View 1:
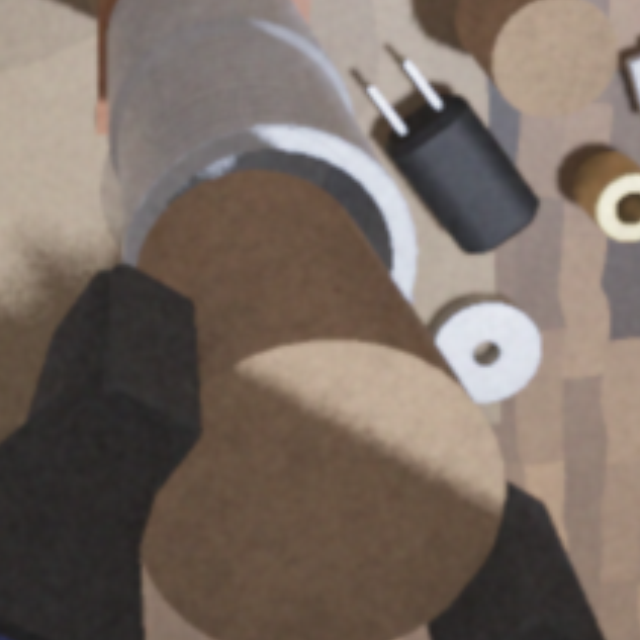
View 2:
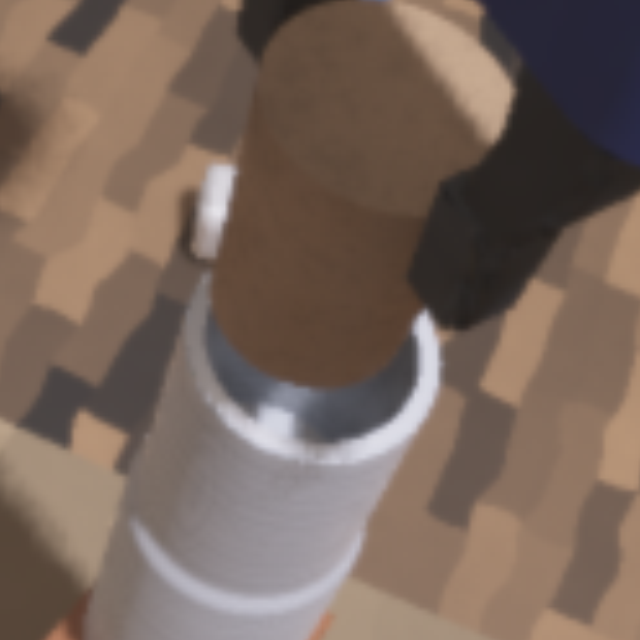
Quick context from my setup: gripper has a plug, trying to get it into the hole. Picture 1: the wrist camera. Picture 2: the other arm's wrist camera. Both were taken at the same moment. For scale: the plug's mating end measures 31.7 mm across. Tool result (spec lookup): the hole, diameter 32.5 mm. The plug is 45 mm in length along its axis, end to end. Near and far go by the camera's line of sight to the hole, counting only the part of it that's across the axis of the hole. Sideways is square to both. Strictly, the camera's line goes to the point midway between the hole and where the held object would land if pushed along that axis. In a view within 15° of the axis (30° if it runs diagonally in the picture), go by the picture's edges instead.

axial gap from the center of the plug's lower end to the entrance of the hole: 7.1 mm
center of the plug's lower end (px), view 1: (251, 279)
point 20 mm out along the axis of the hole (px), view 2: (345, 266)
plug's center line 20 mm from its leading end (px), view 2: (343, 219)
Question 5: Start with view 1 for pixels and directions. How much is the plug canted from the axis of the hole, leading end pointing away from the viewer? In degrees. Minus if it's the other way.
-1.1
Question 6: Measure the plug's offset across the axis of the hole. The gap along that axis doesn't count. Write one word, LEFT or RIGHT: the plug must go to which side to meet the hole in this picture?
RIGHT
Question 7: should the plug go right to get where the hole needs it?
yes
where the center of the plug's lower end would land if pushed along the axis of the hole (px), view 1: (245, 255)
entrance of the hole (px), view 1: (270, 266)
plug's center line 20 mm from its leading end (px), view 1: (276, 362)
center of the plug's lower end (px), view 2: (309, 299)
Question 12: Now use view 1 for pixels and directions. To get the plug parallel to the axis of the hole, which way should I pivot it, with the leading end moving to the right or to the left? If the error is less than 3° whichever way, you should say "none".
none
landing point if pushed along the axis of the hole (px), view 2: (299, 326)
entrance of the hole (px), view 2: (313, 344)
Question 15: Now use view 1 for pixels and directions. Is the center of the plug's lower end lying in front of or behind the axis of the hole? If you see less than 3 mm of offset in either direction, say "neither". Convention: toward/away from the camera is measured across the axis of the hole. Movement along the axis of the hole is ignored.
neither
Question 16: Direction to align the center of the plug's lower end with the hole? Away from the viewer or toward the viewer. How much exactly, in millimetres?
2.4 mm away
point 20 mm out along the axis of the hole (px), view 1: (292, 341)
